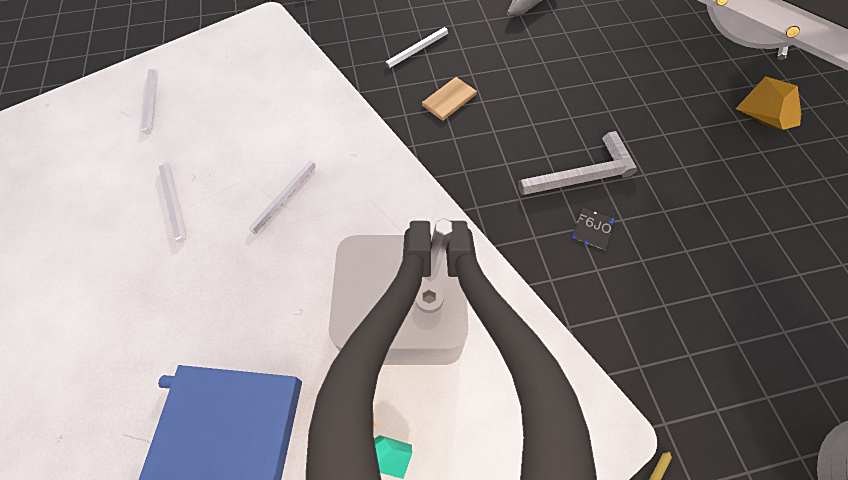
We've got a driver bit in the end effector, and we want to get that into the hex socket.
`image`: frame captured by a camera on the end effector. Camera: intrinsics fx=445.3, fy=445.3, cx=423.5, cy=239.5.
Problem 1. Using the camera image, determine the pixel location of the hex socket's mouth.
[429, 296]

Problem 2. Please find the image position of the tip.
[430, 275]

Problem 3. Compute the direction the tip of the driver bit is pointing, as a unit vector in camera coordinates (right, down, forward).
[-0.07, 0.35, 0.94]

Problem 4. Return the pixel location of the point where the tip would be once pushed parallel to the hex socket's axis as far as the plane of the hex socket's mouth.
[429, 285]

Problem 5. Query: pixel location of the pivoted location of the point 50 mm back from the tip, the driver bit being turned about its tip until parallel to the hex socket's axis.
[432, 212]

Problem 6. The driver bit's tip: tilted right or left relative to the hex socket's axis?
Left

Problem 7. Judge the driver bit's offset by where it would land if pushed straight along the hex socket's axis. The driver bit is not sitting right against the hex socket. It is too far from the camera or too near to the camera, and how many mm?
Too far from the camera, by 4.9 mm.

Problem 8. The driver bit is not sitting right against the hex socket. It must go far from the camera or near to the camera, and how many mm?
Near to the camera, by 4.9 mm.

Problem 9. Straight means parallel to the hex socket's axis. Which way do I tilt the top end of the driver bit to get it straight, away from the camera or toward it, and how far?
Away from the camera, 7 degrees

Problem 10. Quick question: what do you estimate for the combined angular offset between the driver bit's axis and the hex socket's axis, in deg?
8°

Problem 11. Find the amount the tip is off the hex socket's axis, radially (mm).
4.9 mm
